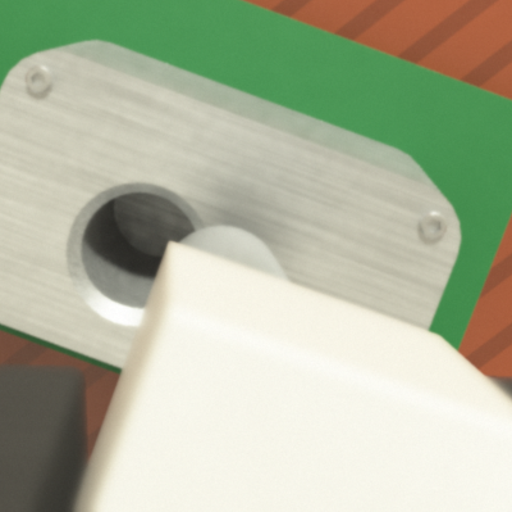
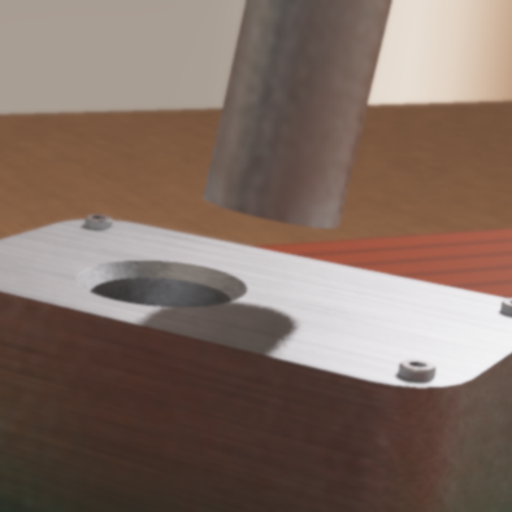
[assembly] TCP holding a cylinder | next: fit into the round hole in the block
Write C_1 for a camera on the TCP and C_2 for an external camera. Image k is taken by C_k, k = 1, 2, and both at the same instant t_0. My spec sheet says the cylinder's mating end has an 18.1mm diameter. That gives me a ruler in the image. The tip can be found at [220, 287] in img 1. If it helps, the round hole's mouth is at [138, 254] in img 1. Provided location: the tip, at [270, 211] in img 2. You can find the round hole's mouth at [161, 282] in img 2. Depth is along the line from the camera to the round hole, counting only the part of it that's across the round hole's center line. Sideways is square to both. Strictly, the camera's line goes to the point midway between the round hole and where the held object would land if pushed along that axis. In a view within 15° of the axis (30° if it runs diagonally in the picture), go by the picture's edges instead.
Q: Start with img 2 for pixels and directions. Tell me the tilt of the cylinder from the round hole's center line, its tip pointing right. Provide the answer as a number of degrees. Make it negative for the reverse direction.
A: -8
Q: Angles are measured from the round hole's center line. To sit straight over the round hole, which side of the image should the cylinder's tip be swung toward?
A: Right
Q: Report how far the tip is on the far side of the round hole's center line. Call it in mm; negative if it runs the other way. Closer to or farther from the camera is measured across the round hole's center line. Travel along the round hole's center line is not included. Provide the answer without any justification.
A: -3
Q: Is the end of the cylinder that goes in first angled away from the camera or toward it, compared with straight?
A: toward
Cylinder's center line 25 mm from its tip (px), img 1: [232, 333]
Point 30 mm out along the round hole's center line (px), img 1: [101, 323]
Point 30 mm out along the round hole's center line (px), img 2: [177, 60]
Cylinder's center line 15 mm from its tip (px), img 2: [296, 97]
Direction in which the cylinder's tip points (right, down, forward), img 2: [-0.19, 0.95, 0.25]
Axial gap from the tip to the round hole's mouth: 12 mm
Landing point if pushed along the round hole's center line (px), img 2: [262, 297]
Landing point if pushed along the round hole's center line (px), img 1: [225, 263]
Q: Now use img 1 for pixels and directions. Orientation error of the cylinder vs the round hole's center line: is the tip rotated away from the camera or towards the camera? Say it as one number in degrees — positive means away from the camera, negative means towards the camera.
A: 8
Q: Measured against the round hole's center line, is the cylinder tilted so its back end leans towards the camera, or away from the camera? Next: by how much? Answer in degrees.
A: 8 degrees towards
